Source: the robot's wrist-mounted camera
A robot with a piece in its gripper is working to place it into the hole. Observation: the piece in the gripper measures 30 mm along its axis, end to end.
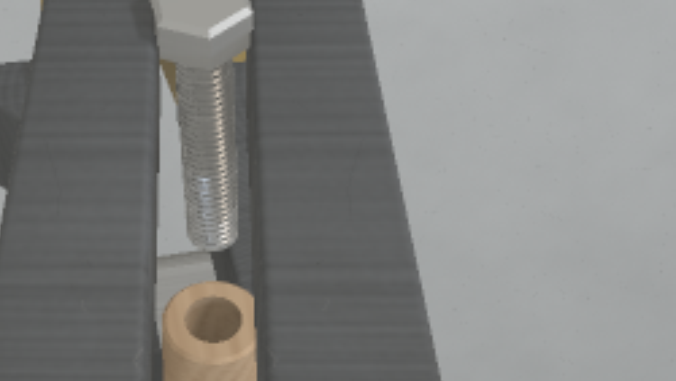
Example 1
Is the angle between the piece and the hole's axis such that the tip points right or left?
Right
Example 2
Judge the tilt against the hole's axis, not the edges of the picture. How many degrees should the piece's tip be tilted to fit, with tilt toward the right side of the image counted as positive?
-2°
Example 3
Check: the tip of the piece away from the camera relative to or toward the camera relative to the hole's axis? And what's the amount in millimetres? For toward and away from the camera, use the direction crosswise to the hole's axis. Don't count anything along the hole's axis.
1.3 mm away
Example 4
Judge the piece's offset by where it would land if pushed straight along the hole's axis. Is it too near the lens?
No
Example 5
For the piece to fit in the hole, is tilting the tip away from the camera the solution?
No
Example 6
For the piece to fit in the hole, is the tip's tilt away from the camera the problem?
Yes
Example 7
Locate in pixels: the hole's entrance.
(213, 319)
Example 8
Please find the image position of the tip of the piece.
(212, 231)
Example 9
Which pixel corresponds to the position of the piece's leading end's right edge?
(238, 231)
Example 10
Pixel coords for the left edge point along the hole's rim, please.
(184, 319)
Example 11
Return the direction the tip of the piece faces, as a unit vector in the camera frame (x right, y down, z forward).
[0.04, 0.74, 0.67]
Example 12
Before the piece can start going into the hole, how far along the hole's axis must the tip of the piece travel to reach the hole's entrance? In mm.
11.4 mm
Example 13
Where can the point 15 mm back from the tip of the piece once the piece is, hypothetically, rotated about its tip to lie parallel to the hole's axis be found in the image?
(212, 117)
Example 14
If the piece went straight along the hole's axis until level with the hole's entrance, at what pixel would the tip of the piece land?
(212, 308)
